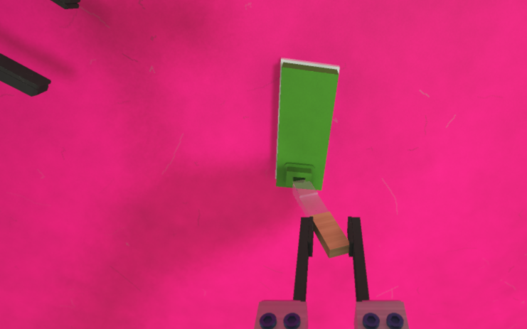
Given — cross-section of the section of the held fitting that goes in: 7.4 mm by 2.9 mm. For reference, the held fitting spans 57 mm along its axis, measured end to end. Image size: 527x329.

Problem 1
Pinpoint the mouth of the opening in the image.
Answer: (298, 179)
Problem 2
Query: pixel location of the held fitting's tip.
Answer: (298, 182)
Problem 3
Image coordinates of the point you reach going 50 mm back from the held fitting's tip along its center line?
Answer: (333, 240)
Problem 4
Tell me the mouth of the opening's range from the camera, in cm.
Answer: 20.2 cm
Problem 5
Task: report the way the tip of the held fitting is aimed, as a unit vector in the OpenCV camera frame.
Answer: [-0.39, -0.60, 0.70]
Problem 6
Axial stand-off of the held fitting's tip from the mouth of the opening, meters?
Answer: 0.0167 m
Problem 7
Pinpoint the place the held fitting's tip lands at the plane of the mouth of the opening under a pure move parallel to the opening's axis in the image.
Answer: (299, 168)
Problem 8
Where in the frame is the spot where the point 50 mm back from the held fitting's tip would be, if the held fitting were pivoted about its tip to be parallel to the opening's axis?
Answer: (295, 240)
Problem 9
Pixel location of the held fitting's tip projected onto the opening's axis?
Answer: (298, 194)
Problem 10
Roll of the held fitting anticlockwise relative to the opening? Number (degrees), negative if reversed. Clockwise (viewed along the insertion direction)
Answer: +4.3
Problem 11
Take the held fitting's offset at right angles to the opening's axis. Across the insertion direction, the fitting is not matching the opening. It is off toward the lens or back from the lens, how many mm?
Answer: Toward the lens, 8.2 mm.
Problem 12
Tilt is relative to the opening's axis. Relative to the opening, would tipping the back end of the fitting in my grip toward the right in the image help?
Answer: No
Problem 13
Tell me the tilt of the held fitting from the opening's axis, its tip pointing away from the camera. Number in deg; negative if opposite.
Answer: -2.5
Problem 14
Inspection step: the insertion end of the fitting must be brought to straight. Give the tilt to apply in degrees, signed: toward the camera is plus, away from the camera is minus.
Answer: -2.5°
